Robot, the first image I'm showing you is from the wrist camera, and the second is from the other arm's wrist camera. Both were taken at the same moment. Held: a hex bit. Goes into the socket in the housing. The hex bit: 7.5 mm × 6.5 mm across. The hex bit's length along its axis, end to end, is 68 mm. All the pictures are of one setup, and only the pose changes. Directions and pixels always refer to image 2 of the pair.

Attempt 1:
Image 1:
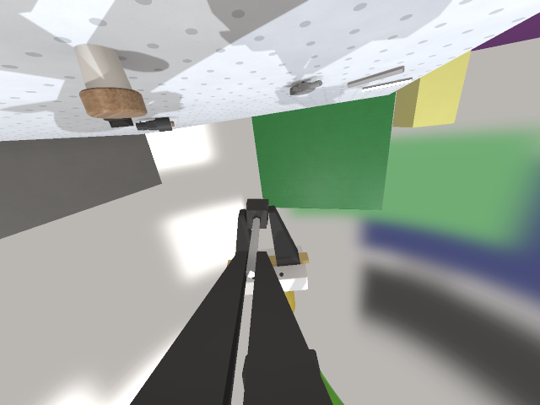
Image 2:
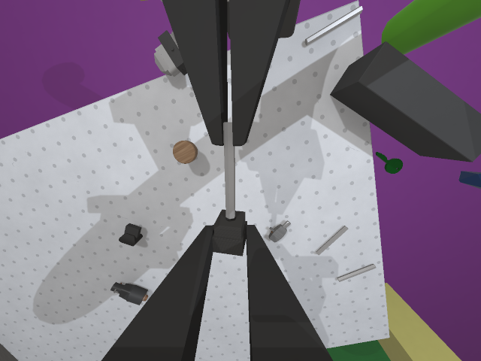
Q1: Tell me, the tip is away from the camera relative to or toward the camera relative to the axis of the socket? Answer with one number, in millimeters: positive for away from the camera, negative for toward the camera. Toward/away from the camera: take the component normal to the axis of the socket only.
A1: 0.0
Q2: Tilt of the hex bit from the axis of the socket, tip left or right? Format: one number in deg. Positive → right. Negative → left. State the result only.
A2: 0
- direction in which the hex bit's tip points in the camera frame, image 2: [-0.01, 0.93, 0.36]

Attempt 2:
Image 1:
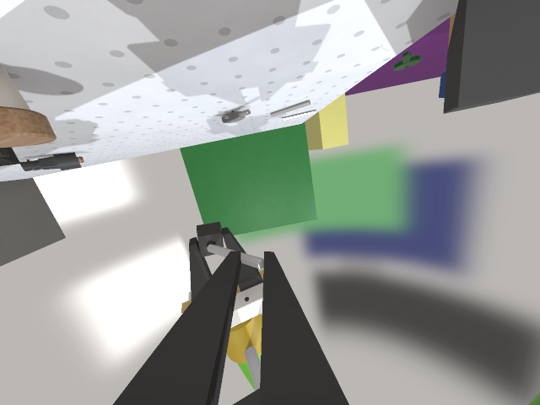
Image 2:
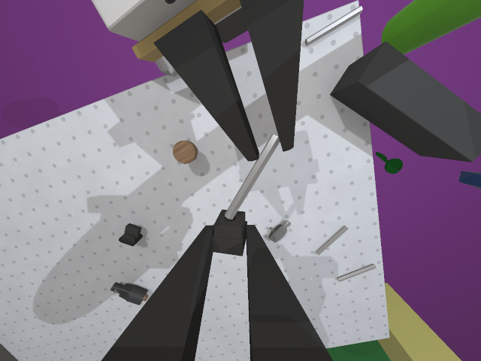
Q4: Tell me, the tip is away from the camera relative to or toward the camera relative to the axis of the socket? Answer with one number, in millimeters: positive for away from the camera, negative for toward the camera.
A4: -1.3
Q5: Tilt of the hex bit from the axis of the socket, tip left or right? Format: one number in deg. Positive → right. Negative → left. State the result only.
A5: -30
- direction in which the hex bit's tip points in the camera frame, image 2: [-0.50, 0.84, 0.20]

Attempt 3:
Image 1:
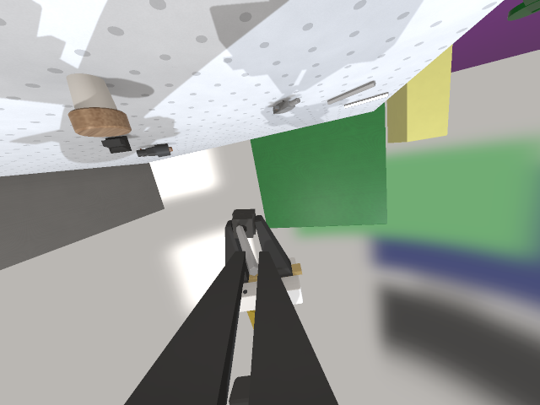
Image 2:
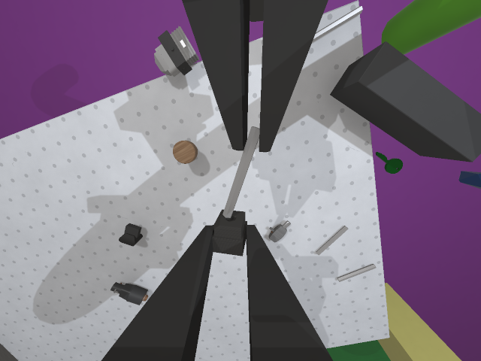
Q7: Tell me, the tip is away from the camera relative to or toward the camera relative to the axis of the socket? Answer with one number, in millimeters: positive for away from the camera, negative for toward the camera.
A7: 1.8
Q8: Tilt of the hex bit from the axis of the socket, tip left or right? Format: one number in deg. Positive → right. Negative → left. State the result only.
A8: -17
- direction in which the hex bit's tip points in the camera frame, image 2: [-0.30, 0.88, 0.37]

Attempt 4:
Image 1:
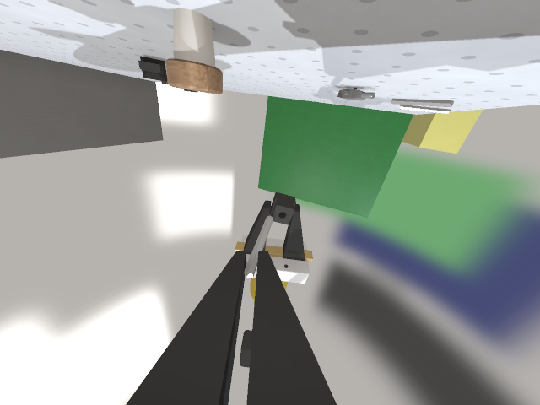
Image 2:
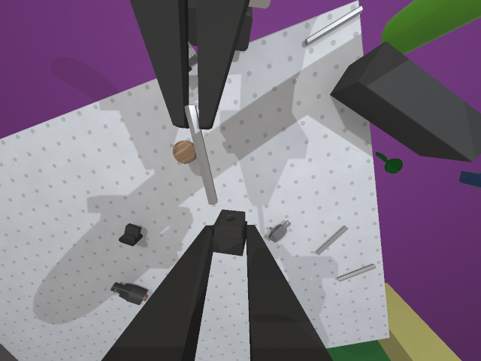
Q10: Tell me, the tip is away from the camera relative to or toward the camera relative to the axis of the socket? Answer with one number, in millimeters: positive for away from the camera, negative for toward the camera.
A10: 4.2
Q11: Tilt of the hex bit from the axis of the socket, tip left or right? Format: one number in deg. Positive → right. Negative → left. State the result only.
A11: 9
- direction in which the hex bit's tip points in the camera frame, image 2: [0.16, 0.93, 0.33]
